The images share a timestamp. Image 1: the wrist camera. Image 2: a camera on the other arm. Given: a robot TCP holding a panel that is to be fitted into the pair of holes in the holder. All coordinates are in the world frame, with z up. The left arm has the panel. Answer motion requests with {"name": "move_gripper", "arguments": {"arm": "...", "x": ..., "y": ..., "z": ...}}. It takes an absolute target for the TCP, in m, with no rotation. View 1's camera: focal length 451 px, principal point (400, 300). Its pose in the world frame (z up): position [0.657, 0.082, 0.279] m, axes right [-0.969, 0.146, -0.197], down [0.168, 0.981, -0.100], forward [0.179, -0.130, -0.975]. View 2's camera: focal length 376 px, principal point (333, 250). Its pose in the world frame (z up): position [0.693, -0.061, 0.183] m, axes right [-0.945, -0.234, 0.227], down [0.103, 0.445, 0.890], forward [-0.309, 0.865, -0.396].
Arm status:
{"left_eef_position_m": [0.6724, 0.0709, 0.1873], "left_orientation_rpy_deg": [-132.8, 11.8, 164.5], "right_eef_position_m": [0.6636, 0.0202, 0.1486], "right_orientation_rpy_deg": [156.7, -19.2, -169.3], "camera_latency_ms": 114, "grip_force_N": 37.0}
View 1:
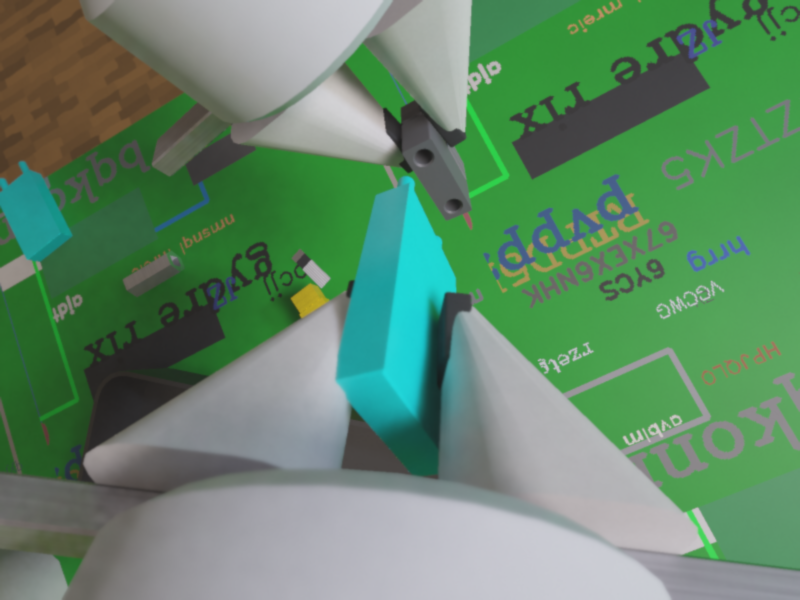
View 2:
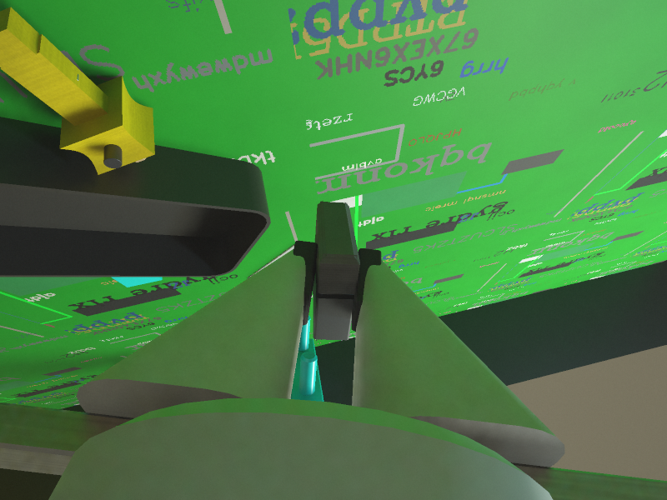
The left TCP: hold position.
{"name": "move_gripper", "arguments": {"arm": "left", "x": 0.6724, "y": 0.0709, "z": 0.1873}}

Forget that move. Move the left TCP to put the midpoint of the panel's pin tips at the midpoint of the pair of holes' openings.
{"name": "move_gripper", "arguments": {"arm": "left", "x": 0.6665, "y": 0.0616, "z": 0.1817}}
